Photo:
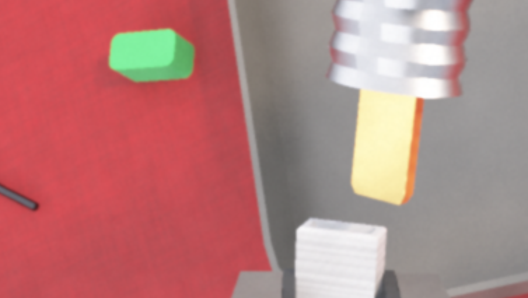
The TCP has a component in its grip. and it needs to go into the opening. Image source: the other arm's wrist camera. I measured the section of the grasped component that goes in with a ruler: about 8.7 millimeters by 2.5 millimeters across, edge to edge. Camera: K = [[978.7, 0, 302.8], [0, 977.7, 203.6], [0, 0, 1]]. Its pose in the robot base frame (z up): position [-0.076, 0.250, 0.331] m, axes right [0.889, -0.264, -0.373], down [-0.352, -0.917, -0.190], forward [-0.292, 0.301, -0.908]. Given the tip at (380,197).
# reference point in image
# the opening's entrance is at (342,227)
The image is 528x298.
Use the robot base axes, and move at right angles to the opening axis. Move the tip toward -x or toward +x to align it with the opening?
-x
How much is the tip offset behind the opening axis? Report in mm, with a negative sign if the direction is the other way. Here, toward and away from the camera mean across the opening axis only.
-9.8
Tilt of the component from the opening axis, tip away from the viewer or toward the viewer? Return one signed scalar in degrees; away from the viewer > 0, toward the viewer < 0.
2
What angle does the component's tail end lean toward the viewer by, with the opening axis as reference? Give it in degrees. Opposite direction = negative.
2
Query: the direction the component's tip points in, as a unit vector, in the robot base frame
[-0.49, -0.77, -0.41]
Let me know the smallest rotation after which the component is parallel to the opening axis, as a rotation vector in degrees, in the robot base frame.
[-1, -1, 3]
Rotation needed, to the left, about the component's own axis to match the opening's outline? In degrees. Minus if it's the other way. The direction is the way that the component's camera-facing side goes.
-19
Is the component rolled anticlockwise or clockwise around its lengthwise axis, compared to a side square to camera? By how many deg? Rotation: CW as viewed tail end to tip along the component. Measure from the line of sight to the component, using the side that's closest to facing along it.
30 degrees clockwise
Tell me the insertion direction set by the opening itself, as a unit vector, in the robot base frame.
[-0.45, -0.80, -0.40]
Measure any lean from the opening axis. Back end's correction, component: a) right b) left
b
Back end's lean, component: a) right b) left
a
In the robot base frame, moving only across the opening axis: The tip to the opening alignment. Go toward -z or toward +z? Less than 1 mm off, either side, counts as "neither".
-z
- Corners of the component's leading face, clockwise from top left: (354,192), (362,190), (407,202), (399,204)
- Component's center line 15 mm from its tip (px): (392,91)
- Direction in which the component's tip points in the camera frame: [-0.08, 0.95, 0.29]
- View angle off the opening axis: 74 degrees
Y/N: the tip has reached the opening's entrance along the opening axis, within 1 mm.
No
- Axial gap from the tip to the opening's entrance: 7.4 mm
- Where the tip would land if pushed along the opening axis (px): (377,247)
